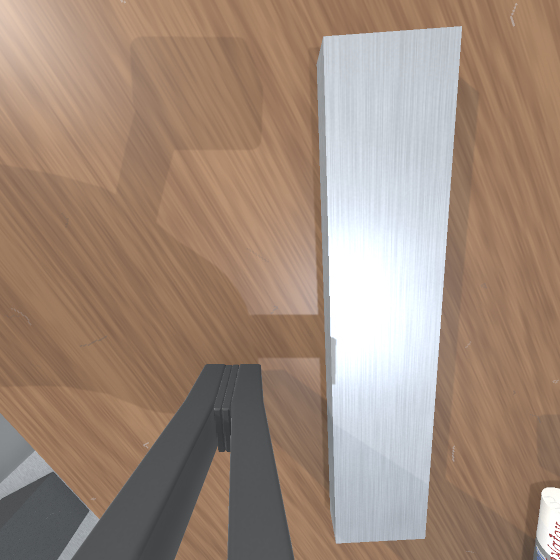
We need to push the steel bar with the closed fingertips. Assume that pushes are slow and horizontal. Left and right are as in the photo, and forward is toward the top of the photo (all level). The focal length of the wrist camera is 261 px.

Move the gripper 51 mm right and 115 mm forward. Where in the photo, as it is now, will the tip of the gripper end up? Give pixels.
(386, 51)

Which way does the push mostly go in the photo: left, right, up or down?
up

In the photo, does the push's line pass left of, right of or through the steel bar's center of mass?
Left of it

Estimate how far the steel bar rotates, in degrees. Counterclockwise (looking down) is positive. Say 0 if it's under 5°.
-14
